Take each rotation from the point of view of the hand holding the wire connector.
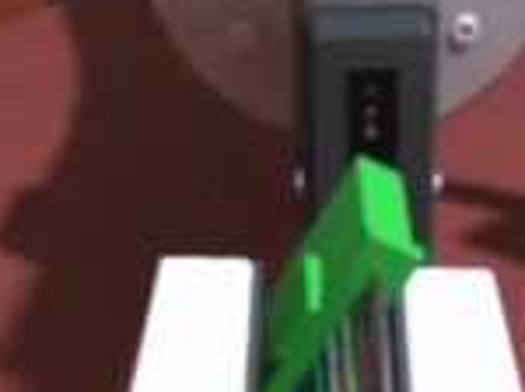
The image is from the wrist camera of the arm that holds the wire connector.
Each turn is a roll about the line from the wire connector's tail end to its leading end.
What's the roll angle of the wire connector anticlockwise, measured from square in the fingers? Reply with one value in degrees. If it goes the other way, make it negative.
-26
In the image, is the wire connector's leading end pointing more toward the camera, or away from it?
away
